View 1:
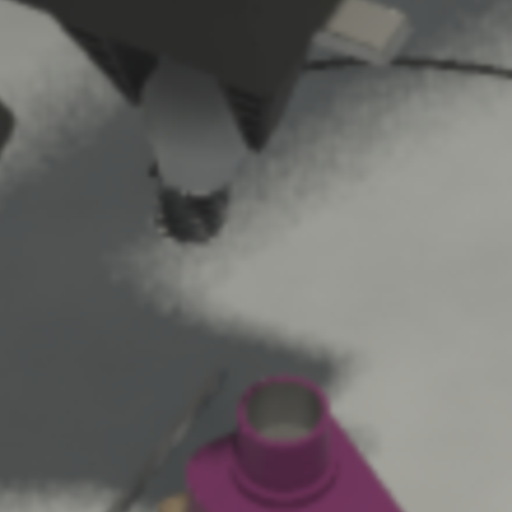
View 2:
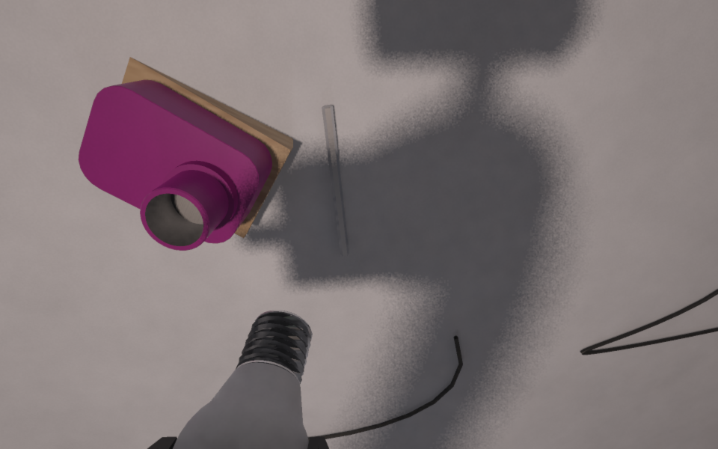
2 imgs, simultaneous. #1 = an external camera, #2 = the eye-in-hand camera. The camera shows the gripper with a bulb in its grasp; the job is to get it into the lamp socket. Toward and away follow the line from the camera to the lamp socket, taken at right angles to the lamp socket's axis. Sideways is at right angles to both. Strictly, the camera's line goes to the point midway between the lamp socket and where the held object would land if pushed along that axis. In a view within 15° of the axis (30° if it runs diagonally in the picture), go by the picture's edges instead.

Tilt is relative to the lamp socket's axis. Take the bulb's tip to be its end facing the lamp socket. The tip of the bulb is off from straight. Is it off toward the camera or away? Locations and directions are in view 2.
toward
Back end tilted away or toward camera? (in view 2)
away
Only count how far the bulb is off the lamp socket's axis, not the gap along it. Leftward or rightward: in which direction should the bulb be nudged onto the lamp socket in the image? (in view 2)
Leftward
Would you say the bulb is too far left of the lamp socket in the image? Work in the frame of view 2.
No
